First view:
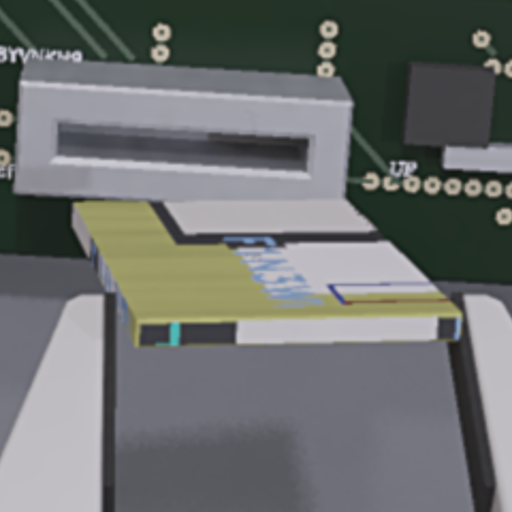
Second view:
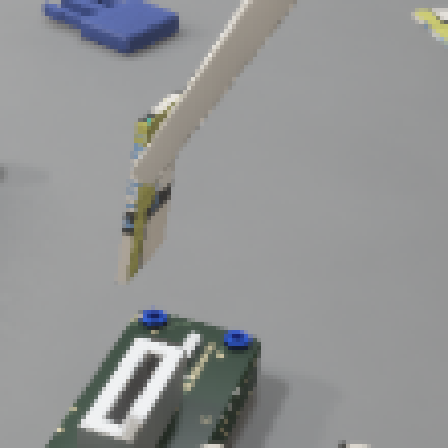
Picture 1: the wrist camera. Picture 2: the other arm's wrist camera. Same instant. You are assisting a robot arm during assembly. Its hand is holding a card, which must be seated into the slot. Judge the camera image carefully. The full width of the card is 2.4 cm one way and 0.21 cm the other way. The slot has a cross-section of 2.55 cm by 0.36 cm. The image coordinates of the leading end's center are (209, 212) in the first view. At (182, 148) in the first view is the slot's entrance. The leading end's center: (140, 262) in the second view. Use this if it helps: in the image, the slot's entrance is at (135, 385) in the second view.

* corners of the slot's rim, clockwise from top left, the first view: (57, 123), (310, 139), (307, 173), (55, 158)
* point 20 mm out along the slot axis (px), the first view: (187, 197)
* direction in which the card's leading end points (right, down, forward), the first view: [-0.17, -0.23, 0.96]
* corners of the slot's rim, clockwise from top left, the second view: (148, 350), (163, 354), (121, 423), (104, 418)
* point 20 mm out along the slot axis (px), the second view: (140, 307)
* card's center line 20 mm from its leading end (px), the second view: (153, 166)
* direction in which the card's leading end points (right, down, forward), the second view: [-0.14, 0.89, 0.44]
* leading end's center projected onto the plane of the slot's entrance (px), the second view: (132, 380)
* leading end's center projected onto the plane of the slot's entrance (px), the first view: (199, 138)
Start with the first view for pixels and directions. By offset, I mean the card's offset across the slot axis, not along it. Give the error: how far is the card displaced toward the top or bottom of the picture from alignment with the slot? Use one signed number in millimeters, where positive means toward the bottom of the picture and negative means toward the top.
-1 mm
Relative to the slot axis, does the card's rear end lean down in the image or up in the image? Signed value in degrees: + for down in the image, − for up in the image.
+1
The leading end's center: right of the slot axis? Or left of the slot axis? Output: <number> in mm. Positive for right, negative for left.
+2
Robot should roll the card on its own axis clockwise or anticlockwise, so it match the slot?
clockwise
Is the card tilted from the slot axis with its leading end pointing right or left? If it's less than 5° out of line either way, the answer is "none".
left
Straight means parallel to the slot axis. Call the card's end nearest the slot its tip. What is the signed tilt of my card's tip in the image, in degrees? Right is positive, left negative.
-10°
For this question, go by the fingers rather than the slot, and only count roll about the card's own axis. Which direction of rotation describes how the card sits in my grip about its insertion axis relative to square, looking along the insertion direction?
Clockwise
